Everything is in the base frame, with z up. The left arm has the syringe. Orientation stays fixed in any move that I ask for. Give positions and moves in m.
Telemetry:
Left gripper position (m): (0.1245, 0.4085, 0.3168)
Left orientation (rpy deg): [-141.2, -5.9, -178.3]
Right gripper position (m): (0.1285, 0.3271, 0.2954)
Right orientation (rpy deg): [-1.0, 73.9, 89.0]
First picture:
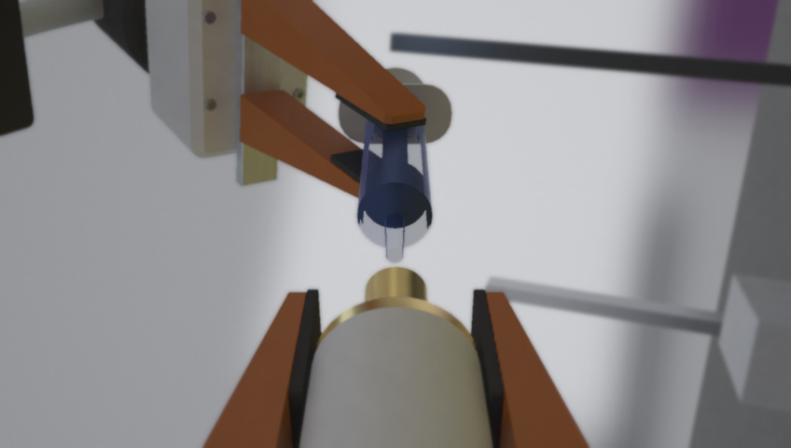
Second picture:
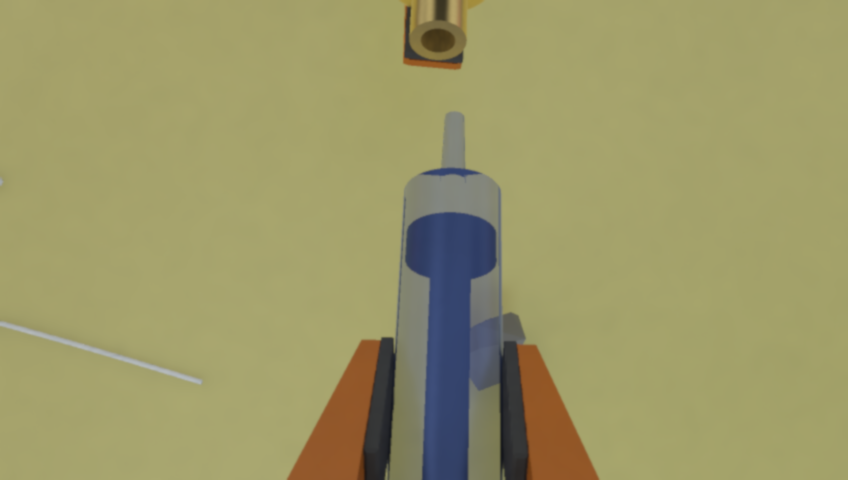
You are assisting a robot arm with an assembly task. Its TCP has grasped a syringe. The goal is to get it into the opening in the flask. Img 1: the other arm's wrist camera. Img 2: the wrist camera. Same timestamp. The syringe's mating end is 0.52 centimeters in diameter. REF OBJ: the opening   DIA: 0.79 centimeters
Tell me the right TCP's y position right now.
0.3271

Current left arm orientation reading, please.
[-141.2, -5.9, -178.3]

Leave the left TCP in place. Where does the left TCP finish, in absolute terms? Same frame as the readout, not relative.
(0.1245, 0.4085, 0.3168)
